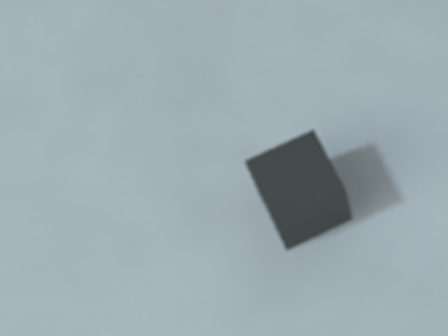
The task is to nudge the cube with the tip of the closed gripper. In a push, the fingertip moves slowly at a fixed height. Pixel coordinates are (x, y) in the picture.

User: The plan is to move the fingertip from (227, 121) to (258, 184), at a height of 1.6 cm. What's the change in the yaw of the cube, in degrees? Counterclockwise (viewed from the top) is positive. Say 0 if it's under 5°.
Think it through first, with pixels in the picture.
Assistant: In the picture, it goes mostly down.
The center of mass is at (299, 190). Projected to the push's height, it's at (297, 183).
The push's line passes left of the center of mass.
Pushing down, left of the center of mass, turns it counterclockwise.
Answer: 43
